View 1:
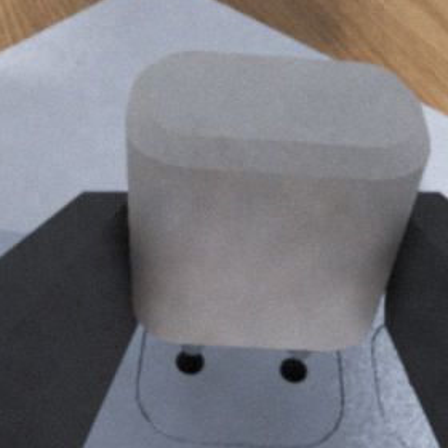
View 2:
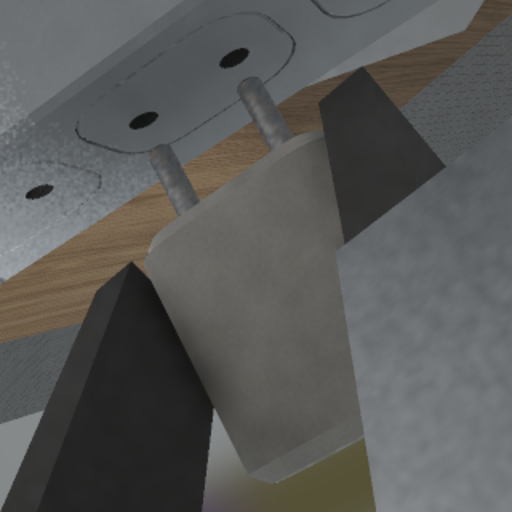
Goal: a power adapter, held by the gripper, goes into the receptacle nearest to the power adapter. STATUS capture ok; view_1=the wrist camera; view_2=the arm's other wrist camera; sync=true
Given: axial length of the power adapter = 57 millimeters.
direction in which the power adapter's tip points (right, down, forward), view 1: [-0.09, 0.75, 0.65]
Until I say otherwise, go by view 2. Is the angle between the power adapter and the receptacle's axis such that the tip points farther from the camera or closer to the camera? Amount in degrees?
farther, 1°
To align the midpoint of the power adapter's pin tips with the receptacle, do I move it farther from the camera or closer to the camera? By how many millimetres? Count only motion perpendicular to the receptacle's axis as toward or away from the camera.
closer, 0.4 mm
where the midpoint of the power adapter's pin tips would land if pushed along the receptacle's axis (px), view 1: [242, 363]
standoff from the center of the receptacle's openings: 5.2 mm
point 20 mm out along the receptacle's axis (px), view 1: [258, 300]
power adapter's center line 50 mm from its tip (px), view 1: [275, 139]
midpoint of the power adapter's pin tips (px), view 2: [201, 117]
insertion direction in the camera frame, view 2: [-0.41, -0.88, 0.24]
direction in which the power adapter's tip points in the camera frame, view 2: [-0.45, -0.85, 0.26]
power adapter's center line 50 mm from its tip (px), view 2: [349, 386]
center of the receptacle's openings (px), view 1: [242, 366]
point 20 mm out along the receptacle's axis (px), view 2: [237, 193]
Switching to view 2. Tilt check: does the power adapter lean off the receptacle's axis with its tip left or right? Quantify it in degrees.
left, 3°
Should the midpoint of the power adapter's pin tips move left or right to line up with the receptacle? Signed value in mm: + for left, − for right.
0.1
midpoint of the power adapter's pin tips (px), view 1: [246, 348]
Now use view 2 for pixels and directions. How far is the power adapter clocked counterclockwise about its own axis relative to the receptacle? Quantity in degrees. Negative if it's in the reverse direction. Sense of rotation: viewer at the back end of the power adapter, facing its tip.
0
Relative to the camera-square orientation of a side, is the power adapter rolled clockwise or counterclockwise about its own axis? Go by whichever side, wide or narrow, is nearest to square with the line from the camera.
counterclockwise
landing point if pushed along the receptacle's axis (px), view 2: [189, 90]
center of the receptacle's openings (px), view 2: [187, 90]
